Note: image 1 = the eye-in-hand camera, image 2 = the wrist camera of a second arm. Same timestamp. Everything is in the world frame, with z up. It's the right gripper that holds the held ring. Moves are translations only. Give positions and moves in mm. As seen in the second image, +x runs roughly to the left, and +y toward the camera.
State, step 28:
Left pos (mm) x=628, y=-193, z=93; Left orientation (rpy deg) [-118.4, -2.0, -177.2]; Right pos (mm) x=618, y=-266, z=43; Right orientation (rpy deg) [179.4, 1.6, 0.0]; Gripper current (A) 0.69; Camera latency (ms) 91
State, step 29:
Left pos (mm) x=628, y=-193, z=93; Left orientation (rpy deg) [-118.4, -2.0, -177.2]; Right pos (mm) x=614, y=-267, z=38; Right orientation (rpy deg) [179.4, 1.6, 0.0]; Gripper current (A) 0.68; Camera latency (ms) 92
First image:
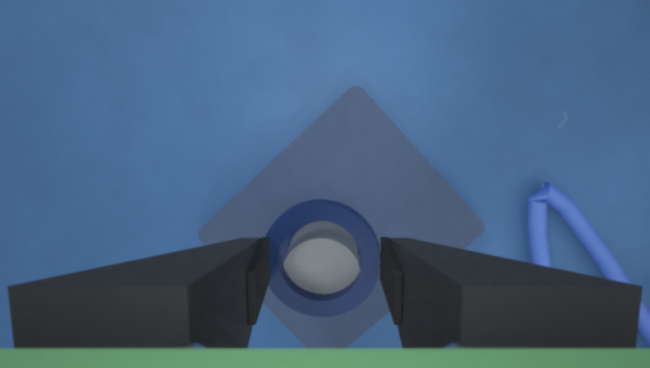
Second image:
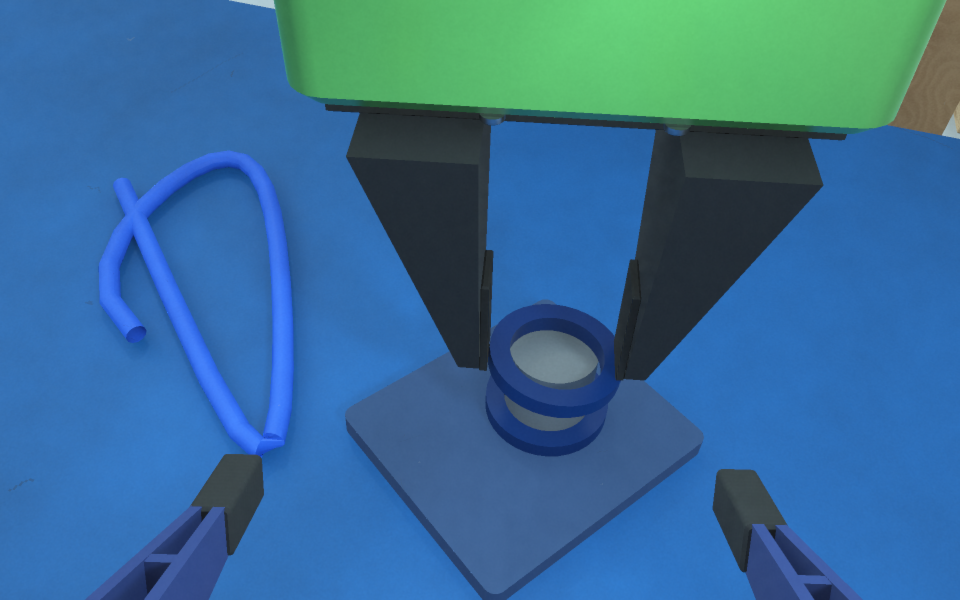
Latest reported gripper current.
0.68 A
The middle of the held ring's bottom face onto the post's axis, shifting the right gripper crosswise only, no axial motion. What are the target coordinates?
x=614, y=-274, z=38
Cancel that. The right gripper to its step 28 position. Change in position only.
x=4, y=1, z=5
